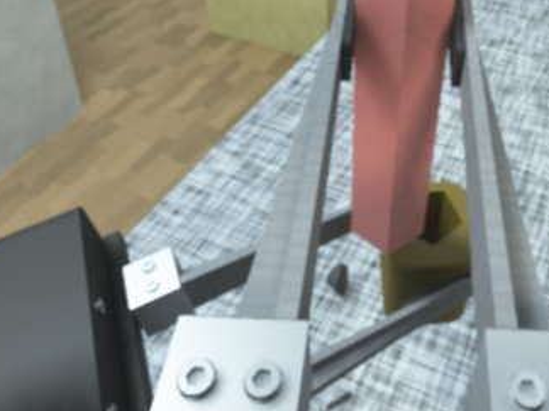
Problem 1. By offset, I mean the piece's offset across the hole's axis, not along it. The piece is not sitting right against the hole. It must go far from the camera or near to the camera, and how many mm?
Far from the camera, by 14.8 mm.
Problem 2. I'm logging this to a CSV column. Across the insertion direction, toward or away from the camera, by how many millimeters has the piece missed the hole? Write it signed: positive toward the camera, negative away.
14.8
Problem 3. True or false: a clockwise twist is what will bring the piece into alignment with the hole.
False
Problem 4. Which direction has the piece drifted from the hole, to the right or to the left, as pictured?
It has drifted to the left.
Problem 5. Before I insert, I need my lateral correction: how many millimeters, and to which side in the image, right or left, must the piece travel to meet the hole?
13.8 mm, right
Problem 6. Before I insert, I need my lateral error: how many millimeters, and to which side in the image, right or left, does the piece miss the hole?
13.8 mm, left
